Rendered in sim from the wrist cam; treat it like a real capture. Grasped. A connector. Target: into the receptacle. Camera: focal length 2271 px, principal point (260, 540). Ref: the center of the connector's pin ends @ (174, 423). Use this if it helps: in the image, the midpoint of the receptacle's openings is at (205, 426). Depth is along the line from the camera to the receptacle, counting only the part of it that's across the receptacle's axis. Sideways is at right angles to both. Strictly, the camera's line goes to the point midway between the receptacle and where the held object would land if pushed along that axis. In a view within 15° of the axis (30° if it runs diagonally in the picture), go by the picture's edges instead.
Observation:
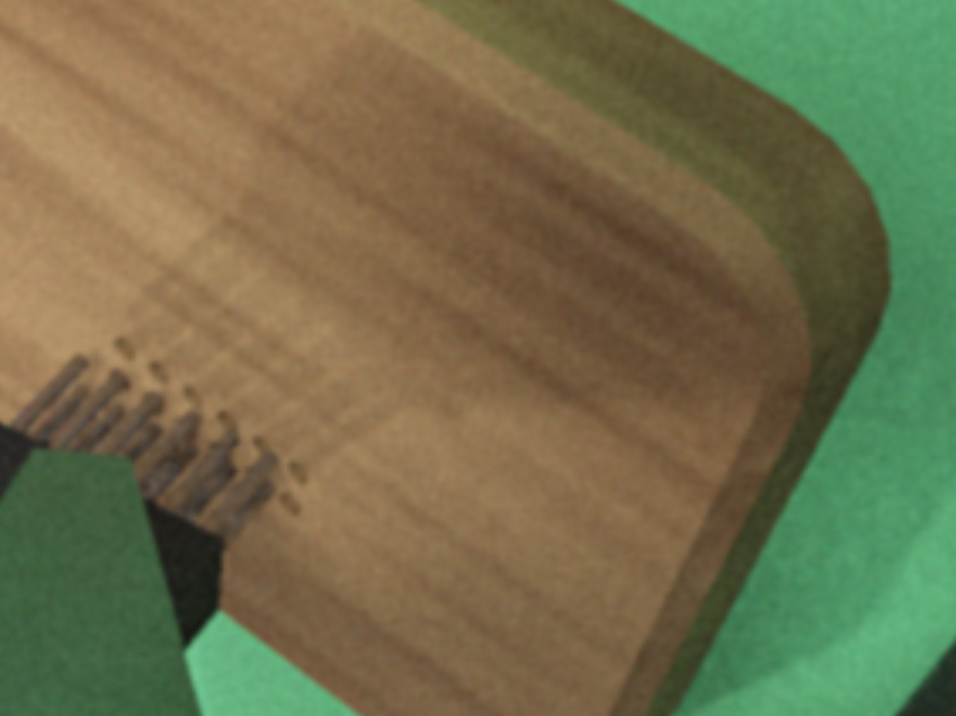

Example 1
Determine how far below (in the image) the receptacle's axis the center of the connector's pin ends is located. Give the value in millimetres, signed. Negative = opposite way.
-1.2
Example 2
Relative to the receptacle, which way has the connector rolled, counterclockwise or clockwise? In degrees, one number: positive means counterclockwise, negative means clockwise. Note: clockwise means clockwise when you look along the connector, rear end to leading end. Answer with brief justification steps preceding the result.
Across its leading end, its midline runs from (82, 375) to (270, 471)
Matched to the receptacle, that would run from (82, 369) to (269, 477)
So it's rolled about 5° counterclockwise
Final answer: 5
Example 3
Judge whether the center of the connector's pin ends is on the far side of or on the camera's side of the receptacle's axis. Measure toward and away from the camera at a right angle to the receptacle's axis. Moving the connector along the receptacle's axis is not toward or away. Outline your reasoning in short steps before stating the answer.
Leading end at (174, 423), receptacle at (205, 426)
Gap along the axis ≈ 1.1 mm
Pushed straight in, it lands at (187, 413)
Its miss has a component of 6.8 px away from the camera
Scale that way ≈ 10.35 px/mm
Offset = 6.8 / 10.35 = 0.7 mm
Final answer: Far side
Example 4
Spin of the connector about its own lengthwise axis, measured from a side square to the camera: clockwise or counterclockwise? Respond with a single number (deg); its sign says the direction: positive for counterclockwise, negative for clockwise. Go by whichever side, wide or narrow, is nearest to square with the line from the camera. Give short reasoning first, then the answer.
Across its leading end, its midline runs from (82, 375) to (270, 471)
Square to the camera, that would run from (91, 347) to (258, 498)
So it's rolled about 25° counterclockwise
Final answer: 25
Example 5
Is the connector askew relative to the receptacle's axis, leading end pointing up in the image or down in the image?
Up
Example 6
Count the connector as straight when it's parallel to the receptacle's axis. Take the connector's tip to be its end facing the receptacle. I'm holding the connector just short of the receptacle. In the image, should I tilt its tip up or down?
Down
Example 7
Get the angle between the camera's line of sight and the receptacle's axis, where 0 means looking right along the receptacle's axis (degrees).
54
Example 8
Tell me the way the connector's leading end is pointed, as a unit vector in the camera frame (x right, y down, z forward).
[0.53, -0.64, 0.56]
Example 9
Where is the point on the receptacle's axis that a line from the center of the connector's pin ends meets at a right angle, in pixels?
(193, 436)
